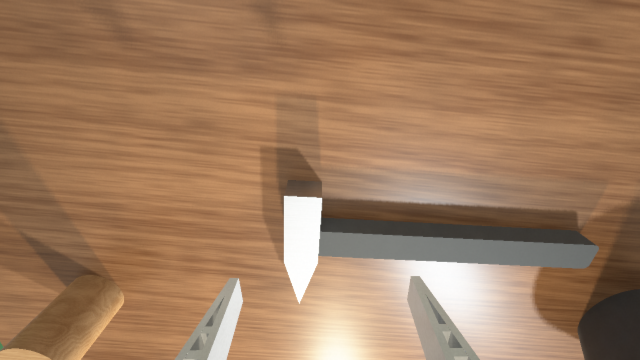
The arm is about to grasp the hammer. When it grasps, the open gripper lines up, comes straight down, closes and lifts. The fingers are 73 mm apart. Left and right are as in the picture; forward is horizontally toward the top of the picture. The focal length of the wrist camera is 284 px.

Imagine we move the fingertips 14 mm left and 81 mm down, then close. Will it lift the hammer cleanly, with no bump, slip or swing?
Yes

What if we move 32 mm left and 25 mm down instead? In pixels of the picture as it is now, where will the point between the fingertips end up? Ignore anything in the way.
[261, 251]

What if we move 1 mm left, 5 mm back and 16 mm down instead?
[322, 270]

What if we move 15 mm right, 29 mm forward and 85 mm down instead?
[345, 157]

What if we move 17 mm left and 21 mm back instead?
[287, 322]
